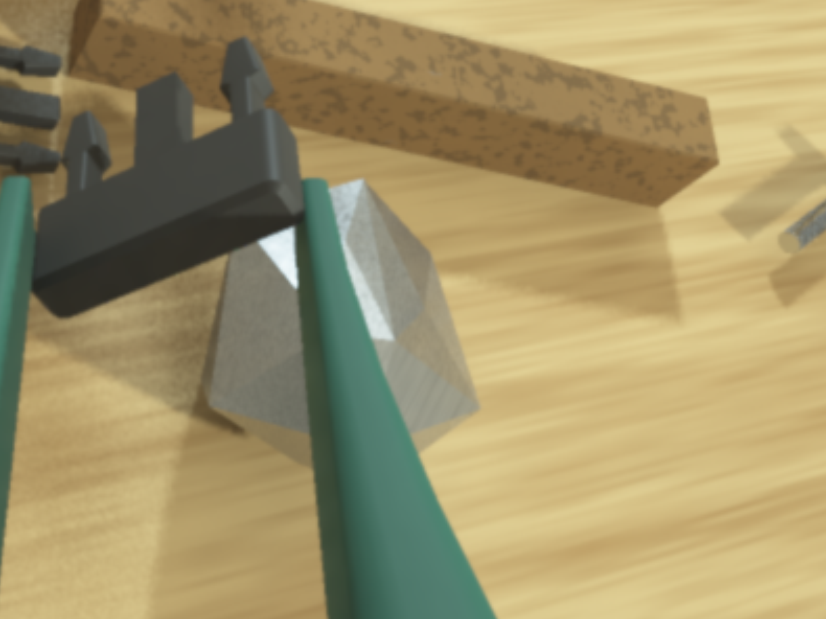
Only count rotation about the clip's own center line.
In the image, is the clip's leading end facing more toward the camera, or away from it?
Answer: away
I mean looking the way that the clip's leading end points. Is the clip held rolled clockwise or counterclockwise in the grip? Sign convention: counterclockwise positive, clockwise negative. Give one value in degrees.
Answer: +30
